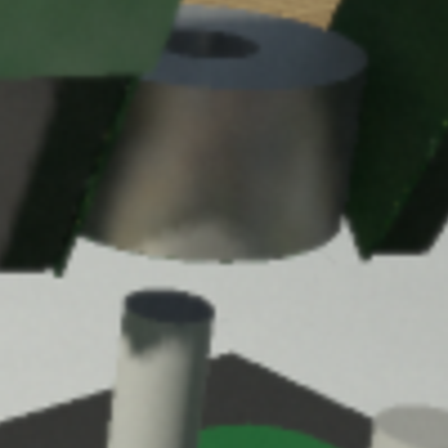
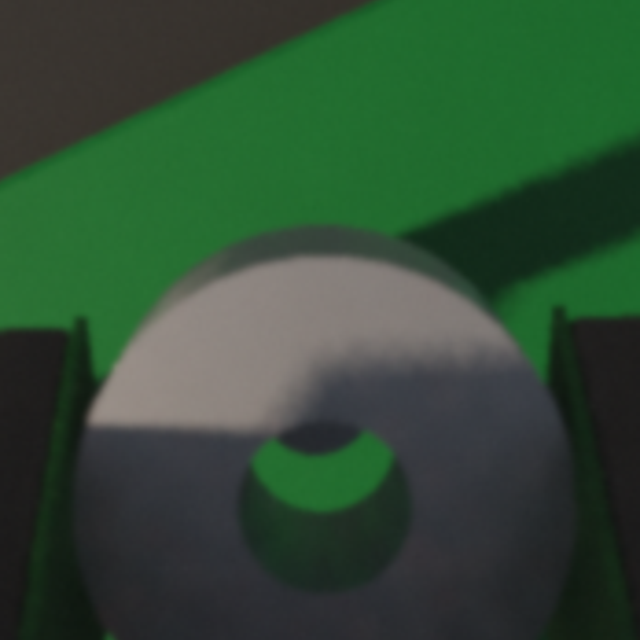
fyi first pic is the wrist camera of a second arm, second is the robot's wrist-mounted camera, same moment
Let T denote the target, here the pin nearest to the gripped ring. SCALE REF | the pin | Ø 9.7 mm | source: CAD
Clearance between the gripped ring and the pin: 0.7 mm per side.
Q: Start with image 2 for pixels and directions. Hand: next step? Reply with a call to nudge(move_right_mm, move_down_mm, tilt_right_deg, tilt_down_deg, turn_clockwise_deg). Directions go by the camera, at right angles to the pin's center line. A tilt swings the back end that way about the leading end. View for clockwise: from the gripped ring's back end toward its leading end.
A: nudge(-0.3, -0.4, 0, 0, 0)
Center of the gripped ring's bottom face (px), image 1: (184, 208)
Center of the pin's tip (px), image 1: (169, 305)
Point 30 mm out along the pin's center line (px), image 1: (201, 30)
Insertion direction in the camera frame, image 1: [-0.03, 0.91, 0.41]
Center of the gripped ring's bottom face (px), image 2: (321, 437)
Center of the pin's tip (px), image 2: (315, 397)
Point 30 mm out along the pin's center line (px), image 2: (318, 509)
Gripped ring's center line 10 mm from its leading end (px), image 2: (323, 474)
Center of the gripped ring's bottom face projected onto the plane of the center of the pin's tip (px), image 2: (320, 402)
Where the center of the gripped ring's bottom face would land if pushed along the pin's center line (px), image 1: (173, 307)
